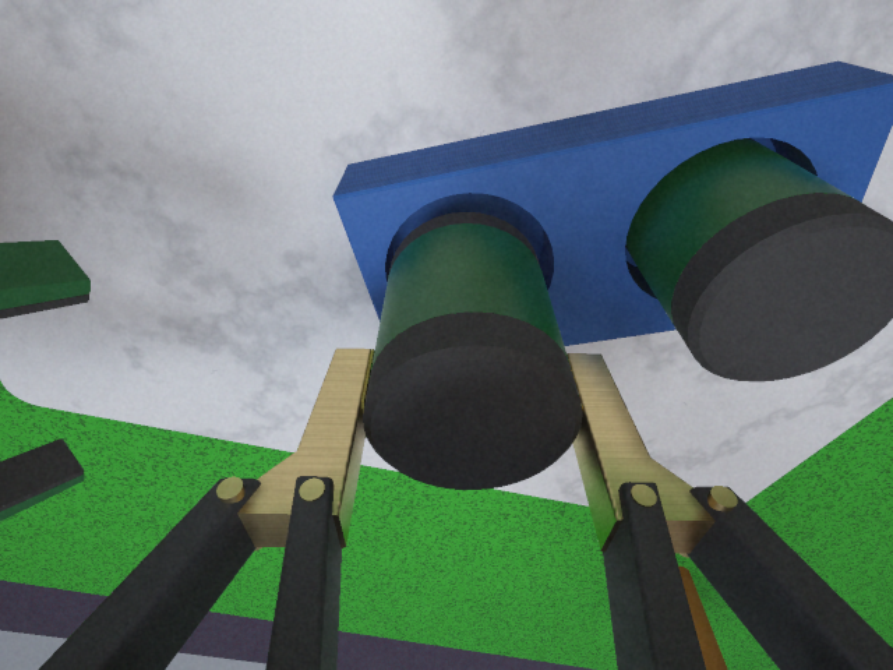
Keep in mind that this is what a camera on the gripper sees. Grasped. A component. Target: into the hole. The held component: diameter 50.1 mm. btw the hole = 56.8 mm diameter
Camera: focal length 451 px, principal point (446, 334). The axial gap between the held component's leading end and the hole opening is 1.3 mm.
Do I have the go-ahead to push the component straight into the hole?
Yes. It's lined up and straight, so slide it straight in.
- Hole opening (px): (469, 274)
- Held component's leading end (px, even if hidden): (464, 279)
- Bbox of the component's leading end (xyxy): [396, 215, 532, 331]
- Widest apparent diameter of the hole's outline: 169 px
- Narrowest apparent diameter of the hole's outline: 144 px
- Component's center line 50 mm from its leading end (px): (469, 387)
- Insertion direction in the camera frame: [0.00, -0.64, 0.77]
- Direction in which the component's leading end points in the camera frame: [0.00, -0.64, 0.77]
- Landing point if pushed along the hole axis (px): (464, 277)
